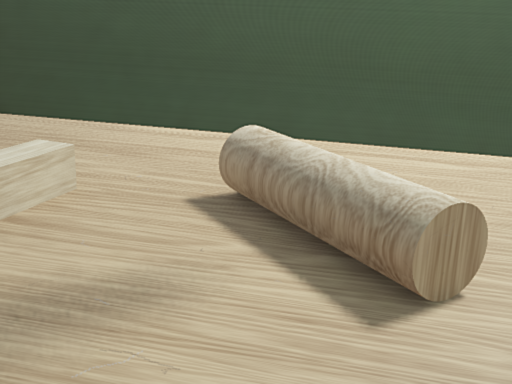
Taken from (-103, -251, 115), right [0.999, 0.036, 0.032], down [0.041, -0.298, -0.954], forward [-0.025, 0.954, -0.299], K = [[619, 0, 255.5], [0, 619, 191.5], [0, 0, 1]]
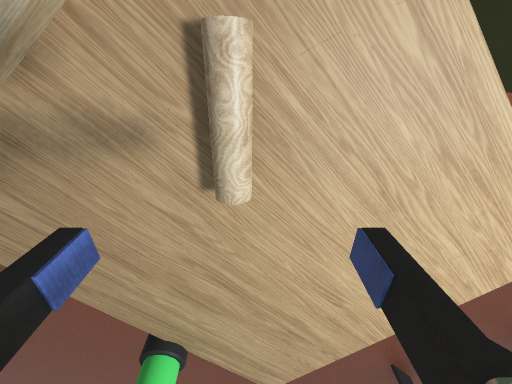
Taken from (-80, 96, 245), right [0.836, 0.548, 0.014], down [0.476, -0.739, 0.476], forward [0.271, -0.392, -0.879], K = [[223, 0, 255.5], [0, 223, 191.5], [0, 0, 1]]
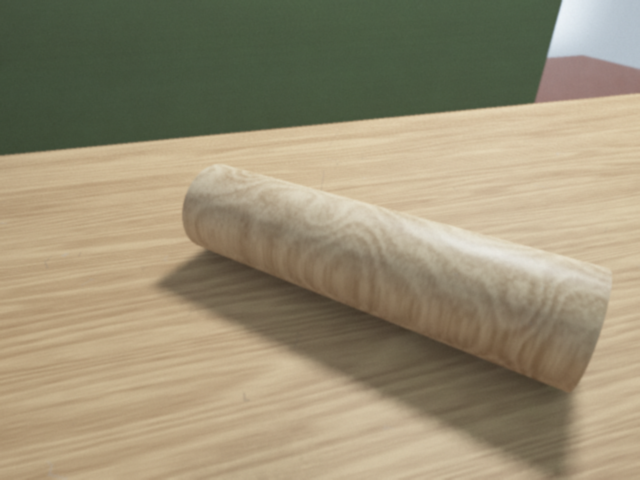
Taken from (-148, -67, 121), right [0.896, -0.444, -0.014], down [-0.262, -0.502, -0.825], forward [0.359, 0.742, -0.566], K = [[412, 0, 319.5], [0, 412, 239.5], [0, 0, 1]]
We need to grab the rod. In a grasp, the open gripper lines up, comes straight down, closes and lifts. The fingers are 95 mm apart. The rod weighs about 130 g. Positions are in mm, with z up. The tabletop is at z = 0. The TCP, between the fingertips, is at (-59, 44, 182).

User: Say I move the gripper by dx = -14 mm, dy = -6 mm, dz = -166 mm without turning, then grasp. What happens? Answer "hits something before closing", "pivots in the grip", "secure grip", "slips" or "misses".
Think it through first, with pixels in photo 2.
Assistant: Open fingertips: (180, 130) and (274, 131)
Their height above the table: 16 mm
Way in: clear.
The fingers overlap it by 26 mm from their tips.
Width at the pads: 41 mm
Once gripped, the pads press on it head-on.
Weight: about 130 g
Center of mass: (231, 123), 8 mm horizontally from the middle of where it's gripped
The pads can hold that.
Answer: secure grip
